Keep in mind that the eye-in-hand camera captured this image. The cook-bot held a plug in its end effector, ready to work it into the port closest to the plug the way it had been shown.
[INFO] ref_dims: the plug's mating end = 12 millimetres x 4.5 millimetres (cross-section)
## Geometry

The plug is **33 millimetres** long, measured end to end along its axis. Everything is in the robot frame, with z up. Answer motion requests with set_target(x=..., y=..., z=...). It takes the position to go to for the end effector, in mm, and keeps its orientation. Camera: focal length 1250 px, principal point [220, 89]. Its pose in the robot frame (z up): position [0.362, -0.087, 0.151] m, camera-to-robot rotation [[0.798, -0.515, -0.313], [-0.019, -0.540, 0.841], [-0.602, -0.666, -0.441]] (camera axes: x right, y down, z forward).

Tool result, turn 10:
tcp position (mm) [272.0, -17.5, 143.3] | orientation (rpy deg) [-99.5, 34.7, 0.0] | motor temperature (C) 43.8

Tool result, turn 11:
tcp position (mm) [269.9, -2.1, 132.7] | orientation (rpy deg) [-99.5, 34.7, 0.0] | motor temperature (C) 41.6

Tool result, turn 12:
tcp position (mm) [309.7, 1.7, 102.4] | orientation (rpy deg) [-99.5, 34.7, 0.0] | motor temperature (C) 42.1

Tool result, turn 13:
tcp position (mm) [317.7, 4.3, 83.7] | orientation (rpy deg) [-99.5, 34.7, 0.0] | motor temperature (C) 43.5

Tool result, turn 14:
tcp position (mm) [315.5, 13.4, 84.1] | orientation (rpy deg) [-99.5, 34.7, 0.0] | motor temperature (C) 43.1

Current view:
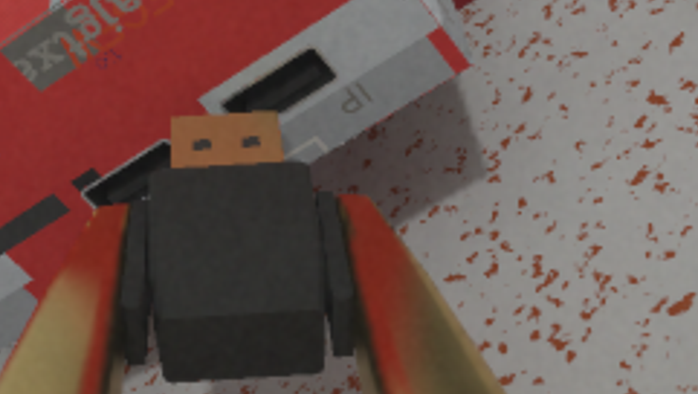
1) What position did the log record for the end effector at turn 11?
[269.9, -2.1, 132.7]
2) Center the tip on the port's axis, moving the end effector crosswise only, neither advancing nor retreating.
set_target(x=322.4, y=13.4, z=82.9)
